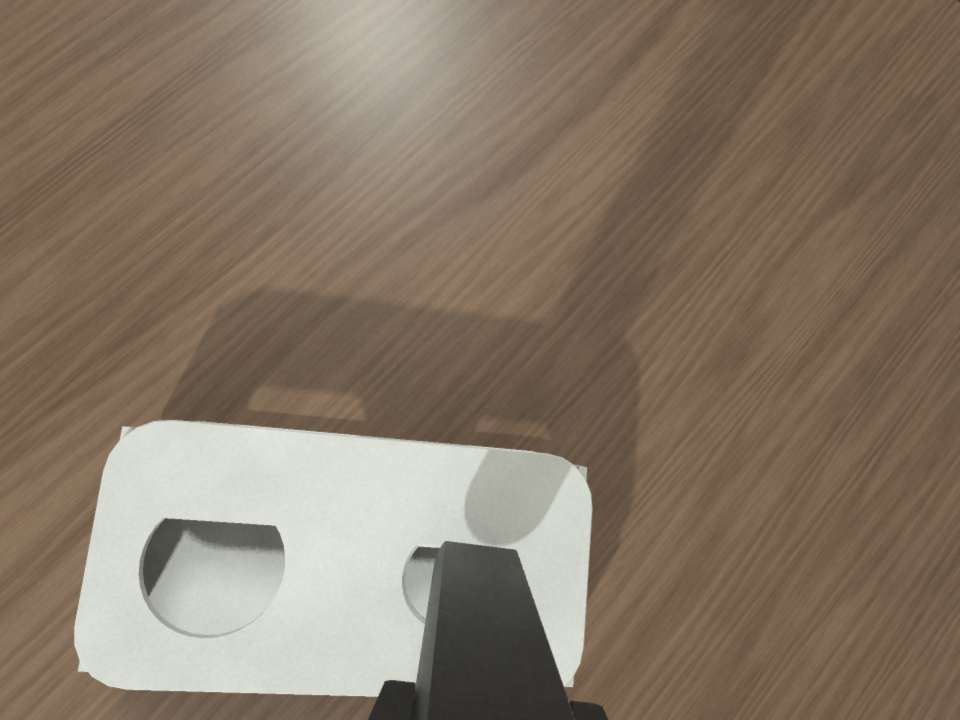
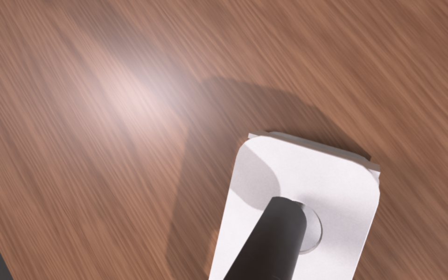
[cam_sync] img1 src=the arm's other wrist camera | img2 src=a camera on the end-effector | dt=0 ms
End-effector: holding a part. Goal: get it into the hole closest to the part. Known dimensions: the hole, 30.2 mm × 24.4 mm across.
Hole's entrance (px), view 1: [452, 579]
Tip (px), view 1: [477, 570]
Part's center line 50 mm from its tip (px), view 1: [484, 645]
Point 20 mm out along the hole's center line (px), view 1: [458, 597]
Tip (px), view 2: [280, 220]
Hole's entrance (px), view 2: [293, 227]
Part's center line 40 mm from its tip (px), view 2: [260, 265]
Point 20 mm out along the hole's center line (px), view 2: [283, 241]
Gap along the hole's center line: 11 mm
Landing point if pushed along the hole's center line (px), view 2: [286, 213]
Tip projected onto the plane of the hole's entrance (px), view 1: [472, 562]
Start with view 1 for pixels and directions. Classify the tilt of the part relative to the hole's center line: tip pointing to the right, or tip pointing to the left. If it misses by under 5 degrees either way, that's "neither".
Right
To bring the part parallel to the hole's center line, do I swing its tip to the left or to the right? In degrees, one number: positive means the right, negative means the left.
-6
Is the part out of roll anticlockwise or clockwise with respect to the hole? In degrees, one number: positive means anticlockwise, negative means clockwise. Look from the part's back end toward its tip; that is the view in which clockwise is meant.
-2
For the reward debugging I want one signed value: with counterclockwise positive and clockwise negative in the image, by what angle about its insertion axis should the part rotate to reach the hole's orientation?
2°
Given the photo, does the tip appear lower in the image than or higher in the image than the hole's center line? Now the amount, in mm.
Higher, 5 mm
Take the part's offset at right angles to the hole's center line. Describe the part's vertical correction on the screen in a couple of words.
Move it down
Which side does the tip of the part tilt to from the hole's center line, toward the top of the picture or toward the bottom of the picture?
Up
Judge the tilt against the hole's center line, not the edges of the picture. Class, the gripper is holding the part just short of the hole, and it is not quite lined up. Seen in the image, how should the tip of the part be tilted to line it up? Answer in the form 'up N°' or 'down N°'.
down 4°
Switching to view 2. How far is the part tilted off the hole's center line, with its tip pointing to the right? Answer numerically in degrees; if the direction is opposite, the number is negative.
-4
